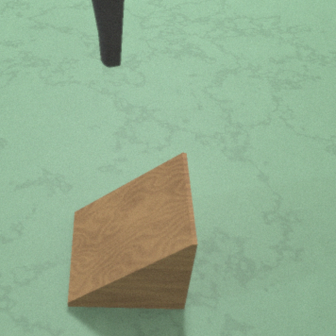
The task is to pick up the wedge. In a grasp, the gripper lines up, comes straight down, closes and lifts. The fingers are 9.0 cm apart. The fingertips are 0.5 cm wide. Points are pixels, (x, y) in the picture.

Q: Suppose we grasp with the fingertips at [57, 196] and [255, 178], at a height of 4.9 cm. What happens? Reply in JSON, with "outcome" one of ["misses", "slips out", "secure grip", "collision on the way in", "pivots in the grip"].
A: {"outcome": "misses"}
